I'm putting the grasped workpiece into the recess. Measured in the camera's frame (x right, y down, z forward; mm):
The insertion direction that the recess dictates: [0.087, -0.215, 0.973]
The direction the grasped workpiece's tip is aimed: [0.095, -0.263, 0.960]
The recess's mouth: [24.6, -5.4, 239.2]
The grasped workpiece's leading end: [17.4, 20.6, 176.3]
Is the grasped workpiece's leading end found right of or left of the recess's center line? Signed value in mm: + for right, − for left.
-1
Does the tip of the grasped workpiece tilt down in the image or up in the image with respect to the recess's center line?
up
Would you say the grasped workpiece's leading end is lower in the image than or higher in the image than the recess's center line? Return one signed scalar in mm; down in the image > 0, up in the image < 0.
12
